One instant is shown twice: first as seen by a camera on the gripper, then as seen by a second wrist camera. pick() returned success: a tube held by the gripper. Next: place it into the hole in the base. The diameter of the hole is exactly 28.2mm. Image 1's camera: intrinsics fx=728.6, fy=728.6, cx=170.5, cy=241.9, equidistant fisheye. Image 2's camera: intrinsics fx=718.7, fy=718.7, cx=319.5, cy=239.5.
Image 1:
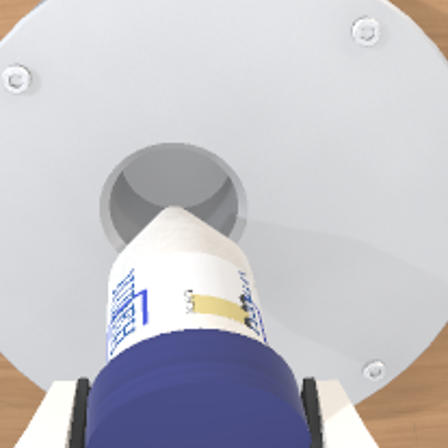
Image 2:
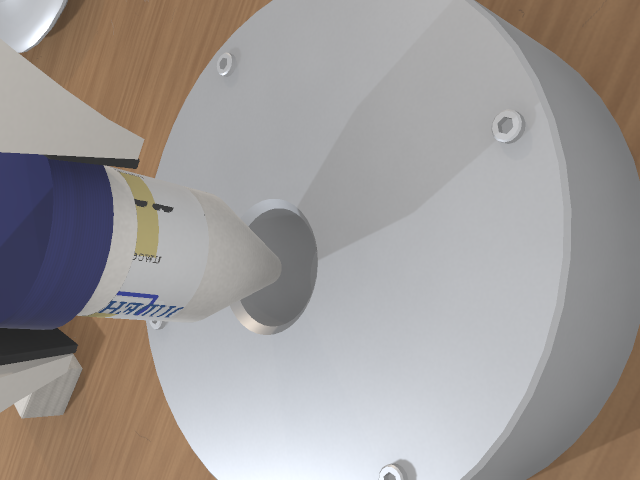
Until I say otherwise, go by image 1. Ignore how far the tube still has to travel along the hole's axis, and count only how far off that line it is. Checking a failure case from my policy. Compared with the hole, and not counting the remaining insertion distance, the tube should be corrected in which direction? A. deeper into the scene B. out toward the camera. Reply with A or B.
B

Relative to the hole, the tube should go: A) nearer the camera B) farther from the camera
A

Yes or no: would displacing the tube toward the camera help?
Yes

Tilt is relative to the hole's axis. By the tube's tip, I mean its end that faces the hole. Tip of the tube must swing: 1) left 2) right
2

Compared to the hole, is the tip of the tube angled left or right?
Left.

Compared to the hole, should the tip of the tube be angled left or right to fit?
Right.

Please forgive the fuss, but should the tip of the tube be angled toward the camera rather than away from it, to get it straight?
No

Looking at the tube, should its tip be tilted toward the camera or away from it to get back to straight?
away
